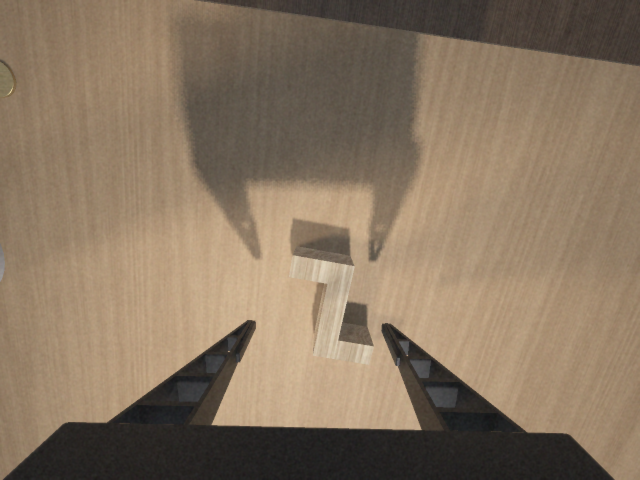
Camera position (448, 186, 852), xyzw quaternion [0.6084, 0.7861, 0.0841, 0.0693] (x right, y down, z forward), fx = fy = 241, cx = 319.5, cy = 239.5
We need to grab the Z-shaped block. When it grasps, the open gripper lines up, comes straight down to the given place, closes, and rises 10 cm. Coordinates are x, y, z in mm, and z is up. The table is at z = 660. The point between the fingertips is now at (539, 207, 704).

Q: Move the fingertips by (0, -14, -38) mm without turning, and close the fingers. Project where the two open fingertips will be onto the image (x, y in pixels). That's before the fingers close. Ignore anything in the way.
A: (251, 295) and (354, 297)

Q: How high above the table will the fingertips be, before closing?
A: 5 mm

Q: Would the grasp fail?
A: No
